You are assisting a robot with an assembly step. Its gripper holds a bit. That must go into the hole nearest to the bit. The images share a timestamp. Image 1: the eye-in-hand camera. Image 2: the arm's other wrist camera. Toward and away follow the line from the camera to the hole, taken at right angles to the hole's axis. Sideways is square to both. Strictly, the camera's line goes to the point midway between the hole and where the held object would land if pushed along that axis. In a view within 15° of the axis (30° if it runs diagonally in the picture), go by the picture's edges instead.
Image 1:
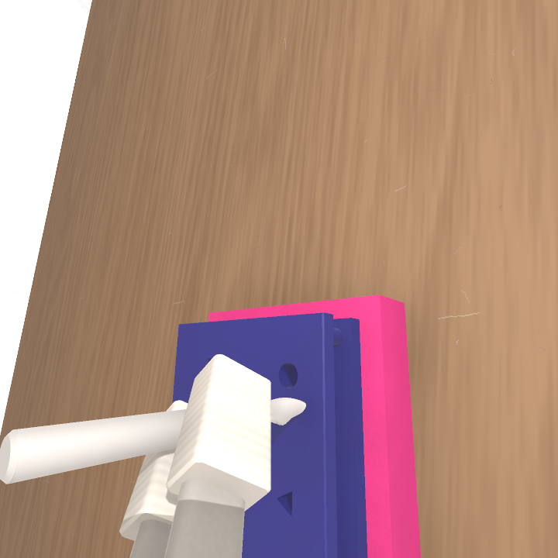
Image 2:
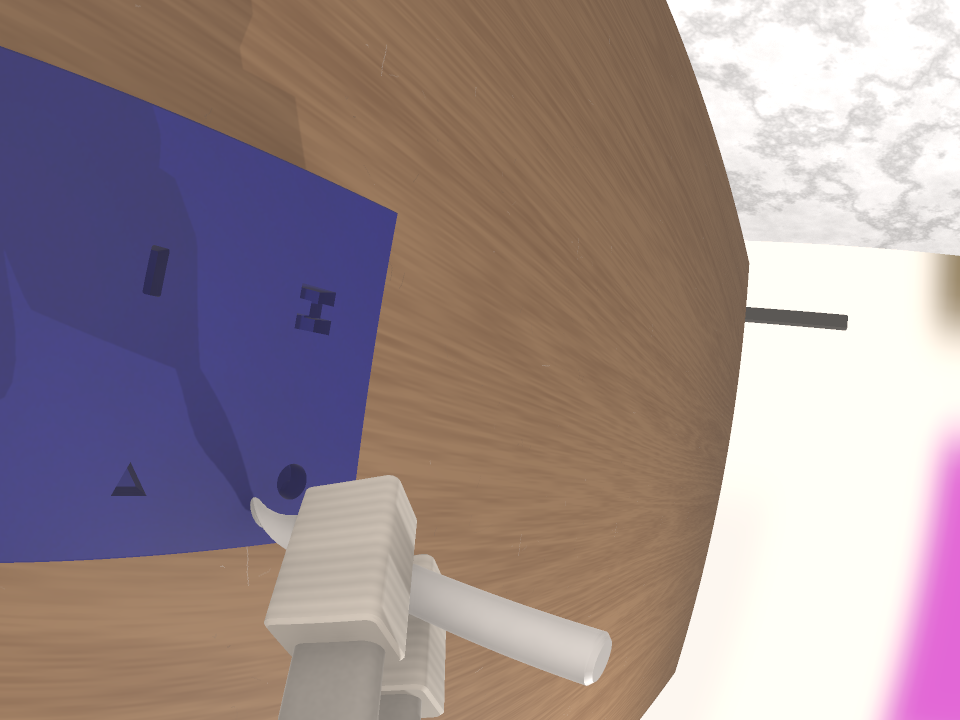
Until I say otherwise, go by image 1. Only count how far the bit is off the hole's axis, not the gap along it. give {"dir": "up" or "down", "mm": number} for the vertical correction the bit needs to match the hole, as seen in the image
{"dir": "up", "mm": 9}

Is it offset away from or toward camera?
Toward
